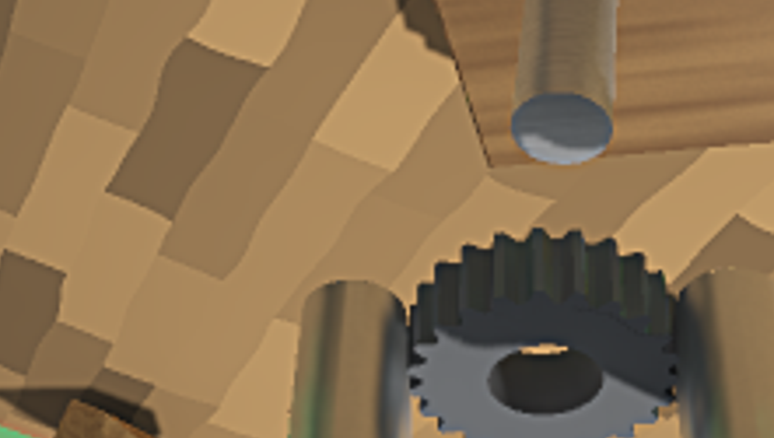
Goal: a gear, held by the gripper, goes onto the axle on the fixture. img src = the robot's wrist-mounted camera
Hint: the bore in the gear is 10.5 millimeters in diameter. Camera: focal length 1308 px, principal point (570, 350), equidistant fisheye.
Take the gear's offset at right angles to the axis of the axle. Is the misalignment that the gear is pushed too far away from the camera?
Yes
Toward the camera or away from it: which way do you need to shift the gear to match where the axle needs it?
Toward
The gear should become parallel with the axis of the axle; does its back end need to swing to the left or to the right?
Left
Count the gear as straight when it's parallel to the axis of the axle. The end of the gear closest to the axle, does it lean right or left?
It leans left.
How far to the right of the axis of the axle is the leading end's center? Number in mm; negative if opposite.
-0.3
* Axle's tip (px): (561, 129)
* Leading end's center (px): (543, 319)
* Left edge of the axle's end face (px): (510, 125)
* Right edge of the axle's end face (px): (612, 132)
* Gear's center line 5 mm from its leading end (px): (544, 361)
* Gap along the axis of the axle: 19.7 mm
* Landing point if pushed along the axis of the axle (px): (555, 165)
